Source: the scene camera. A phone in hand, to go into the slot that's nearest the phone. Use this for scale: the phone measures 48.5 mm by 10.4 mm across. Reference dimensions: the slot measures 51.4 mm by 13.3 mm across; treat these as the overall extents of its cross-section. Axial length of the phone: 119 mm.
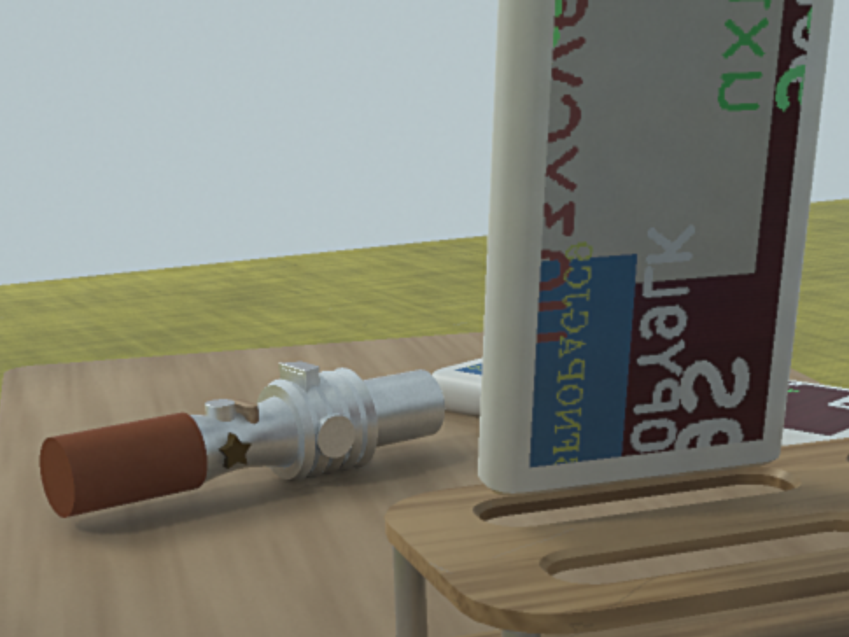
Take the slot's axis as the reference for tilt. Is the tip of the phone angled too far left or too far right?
Too far left
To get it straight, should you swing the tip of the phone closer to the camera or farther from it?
closer
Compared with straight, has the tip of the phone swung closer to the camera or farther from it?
farther
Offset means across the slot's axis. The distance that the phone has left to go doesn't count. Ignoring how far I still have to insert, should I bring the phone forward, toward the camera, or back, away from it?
I should bring it back.
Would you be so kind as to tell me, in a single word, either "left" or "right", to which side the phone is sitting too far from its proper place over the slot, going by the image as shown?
left
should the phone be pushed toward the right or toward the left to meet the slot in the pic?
toward the right
